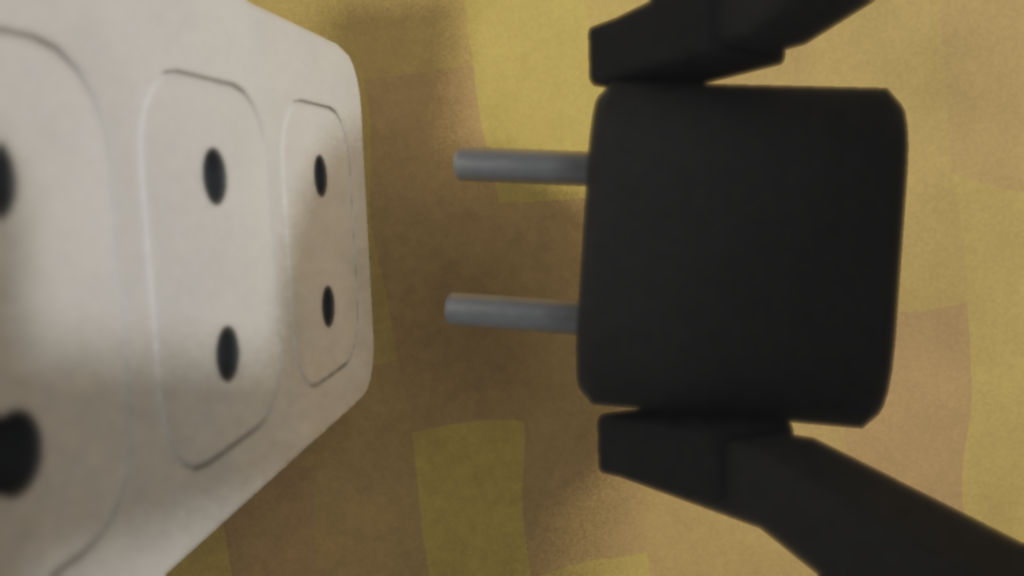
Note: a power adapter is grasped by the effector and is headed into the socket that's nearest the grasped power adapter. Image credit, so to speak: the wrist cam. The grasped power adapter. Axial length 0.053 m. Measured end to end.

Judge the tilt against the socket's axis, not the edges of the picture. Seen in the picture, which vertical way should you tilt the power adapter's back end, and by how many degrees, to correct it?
Up, 5°
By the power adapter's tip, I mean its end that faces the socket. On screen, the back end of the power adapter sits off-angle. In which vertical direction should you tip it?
Up
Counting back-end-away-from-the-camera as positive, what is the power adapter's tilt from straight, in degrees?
-5 degrees
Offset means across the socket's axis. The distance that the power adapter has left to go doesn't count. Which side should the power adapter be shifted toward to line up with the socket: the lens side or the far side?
the far side
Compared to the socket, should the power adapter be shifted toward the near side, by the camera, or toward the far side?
Toward the far side, 11.4 mm.
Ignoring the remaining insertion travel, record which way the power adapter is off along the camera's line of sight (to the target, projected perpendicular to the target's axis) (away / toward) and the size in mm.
Toward, 11.4 mm
